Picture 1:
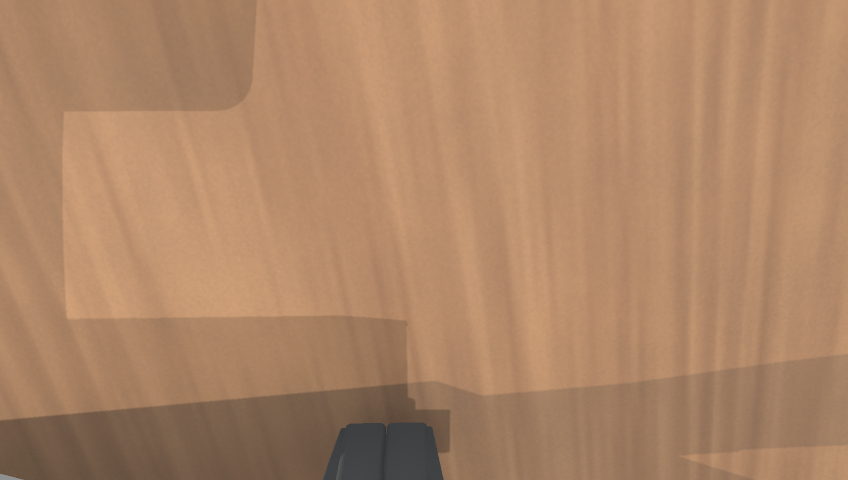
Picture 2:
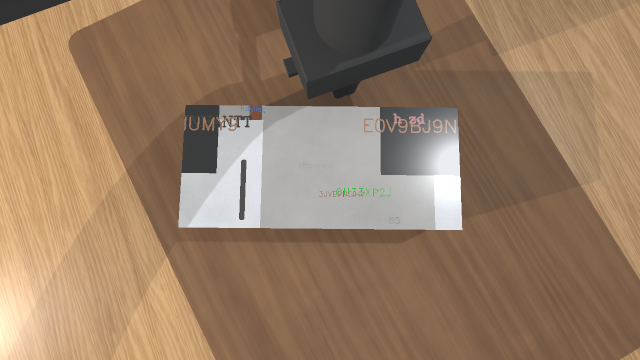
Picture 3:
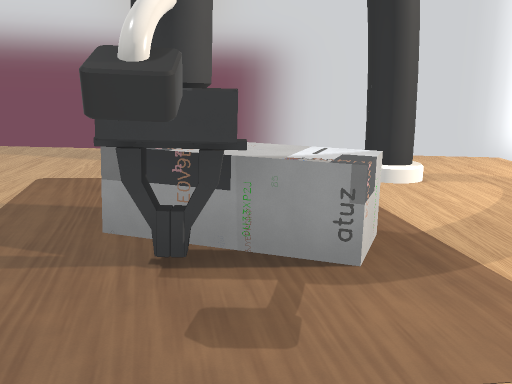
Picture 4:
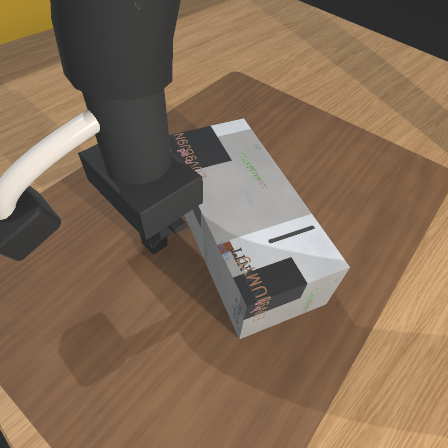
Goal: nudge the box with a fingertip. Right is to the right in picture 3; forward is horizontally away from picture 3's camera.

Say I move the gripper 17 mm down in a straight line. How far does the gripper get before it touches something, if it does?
About 6 mm
